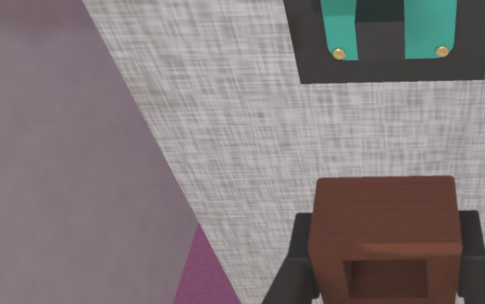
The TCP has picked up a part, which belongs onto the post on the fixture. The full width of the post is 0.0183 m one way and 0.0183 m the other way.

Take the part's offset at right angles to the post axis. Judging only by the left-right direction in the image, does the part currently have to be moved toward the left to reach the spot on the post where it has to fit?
Yes

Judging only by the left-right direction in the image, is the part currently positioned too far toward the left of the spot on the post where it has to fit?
No

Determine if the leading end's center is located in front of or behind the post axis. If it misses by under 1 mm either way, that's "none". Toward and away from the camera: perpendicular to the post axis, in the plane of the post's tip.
behind

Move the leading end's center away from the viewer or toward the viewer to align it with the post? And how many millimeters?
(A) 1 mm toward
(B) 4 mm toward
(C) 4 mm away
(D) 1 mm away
B

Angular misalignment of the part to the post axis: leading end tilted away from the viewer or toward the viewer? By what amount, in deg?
0°

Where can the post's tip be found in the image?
(380, 42)

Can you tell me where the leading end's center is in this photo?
(387, 214)

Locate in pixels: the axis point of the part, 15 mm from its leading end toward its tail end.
(387, 265)

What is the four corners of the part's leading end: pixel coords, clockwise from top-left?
(315, 176), (455, 174), (448, 246), (331, 247)

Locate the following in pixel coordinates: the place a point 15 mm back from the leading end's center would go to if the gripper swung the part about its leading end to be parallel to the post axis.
(387, 265)

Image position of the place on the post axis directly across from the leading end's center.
(376, 206)

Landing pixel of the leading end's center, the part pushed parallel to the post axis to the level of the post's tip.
(388, 49)
